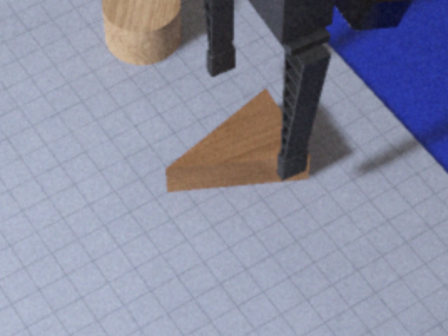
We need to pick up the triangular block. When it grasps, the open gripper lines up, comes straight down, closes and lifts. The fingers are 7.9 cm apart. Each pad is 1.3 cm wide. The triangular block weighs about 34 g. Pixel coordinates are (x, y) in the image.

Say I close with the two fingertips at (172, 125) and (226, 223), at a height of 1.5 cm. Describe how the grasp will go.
It's held firmly, and lifts cleanly.
